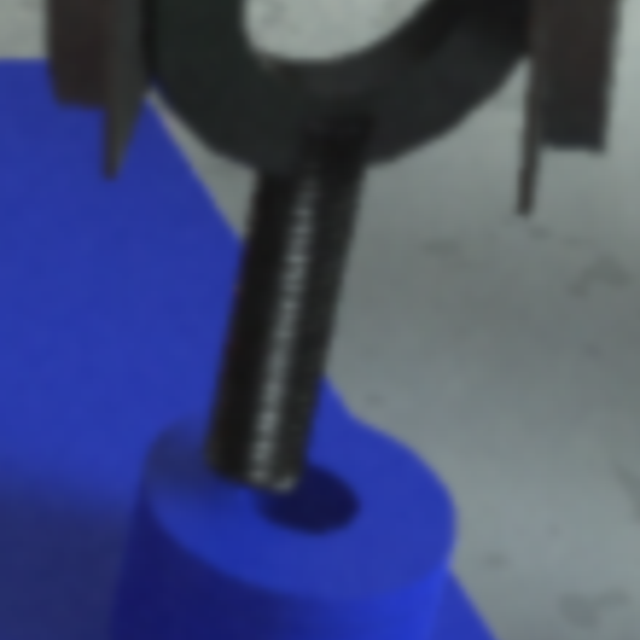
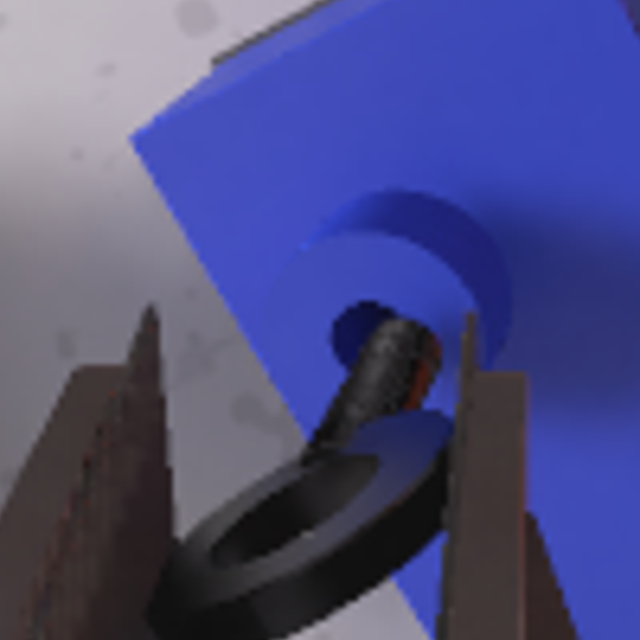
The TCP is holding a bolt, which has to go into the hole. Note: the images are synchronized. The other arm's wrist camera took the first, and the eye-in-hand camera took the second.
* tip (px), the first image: (253, 462)
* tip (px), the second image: (405, 351)
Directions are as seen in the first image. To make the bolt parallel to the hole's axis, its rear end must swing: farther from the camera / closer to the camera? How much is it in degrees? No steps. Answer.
closer, 1°
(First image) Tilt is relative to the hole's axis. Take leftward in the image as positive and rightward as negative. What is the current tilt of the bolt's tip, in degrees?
-2°
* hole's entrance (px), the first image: (300, 496)
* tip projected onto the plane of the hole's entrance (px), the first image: (247, 484)
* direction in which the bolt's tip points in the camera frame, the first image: [-0.14, 0.81, 0.56]
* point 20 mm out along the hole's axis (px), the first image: (374, 198)
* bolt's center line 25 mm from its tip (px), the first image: (329, 74)
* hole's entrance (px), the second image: (372, 342)
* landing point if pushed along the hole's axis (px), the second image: (410, 344)
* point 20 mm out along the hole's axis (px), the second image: (301, 443)
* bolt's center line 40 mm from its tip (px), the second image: (273, 595)
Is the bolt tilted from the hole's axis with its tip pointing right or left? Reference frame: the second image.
left
